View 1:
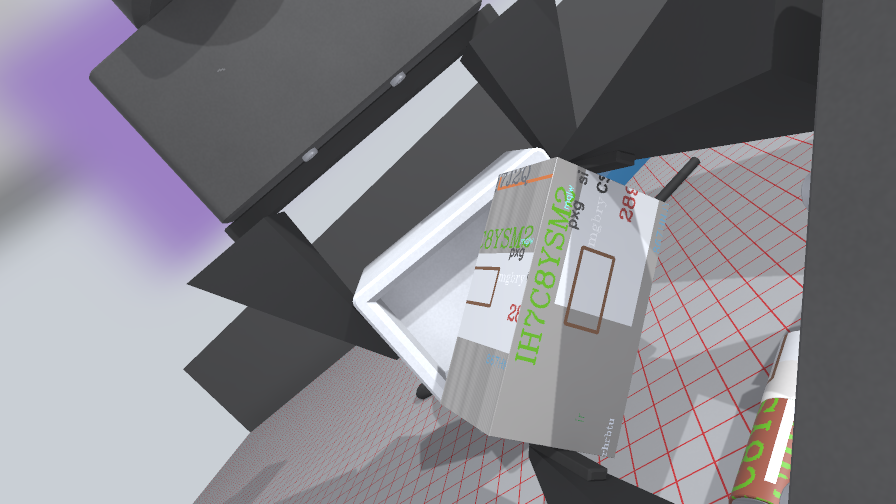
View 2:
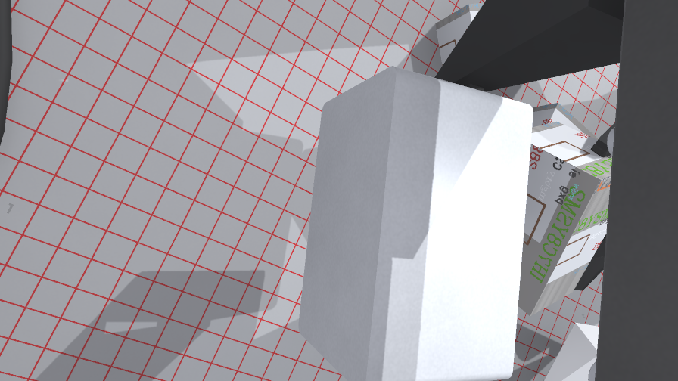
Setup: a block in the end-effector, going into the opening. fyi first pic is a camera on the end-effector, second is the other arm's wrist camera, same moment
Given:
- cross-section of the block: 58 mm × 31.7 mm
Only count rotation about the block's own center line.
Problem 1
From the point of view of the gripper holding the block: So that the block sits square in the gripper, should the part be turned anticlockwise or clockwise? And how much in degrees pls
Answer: 9 degrees anticlockwise
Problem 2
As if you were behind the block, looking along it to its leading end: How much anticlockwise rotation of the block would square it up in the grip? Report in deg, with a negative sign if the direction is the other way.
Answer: 9
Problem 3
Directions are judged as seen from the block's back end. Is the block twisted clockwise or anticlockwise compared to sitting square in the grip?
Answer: Clockwise
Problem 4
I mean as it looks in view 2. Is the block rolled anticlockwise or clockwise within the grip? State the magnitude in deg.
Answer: 9 degrees anticlockwise
